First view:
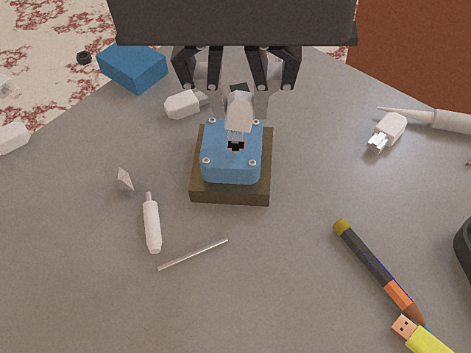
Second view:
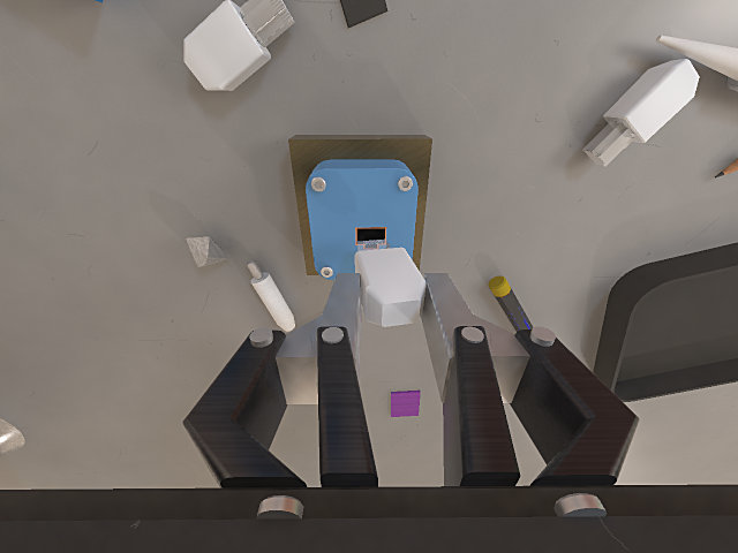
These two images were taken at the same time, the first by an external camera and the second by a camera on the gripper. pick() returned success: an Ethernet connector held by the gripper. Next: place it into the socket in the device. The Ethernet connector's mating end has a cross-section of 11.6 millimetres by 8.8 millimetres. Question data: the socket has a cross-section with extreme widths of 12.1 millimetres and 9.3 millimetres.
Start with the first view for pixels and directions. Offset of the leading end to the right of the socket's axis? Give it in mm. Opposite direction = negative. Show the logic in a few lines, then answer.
Leading end at (235,137), socket at (235,144)
Gap along the axis ≈ 9.3 mm
Pushed straight in, it lands at (235,145)
Its miss has a component of 0.1 px to the left
Scale that way ≈ 1.35 px/mm
Offset = 0.1 / 1.35 = 0.1 mm
Final answer: -0.1

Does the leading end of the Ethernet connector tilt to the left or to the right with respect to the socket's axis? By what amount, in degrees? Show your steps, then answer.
Leading end at (235,137)
30 mm back along its center line: (240,109)
If it were straight, that would be at (233,108)
The difference has a component of 6.7 px to the right
At about 1.49 px/mm, that's 6.7 / 1.49 = 4.5 mm
Its tail end leans asin(4.5 / 30) = 9° that way, so its leading end points to the left
Final answer: 9 degrees left

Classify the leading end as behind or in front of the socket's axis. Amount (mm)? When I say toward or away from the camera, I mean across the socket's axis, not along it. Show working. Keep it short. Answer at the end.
The first view: leading end at (235,137), socket at (235,144)
The second view: leading end at (371,247), socket at (371,236)
Let g be the gap along the axis, d the offset away from the first view's camera, and s the offset to the right in the first view
s ≈ -0.1 mm
In the first view it looks 5.3 mm out along the axis: 0.64 g + 0.77 d = 5.3
In the second view it looks 4.5 mm out along the axis: 0.4 g - 0.91 d - 0.04 s = 4.5
Solving: g = 9.3 mm, d = -0.9 mm
Final answer: 0.9 mm in front
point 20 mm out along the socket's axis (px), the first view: (234,126)
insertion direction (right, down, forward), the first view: [0.03, 0.57, 0.82]
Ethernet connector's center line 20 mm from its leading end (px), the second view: (383,272)
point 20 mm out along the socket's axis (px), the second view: (373,257)
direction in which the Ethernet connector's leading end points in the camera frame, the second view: [-0.19, -0.53, 0.83]
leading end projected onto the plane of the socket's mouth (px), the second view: (371,238)
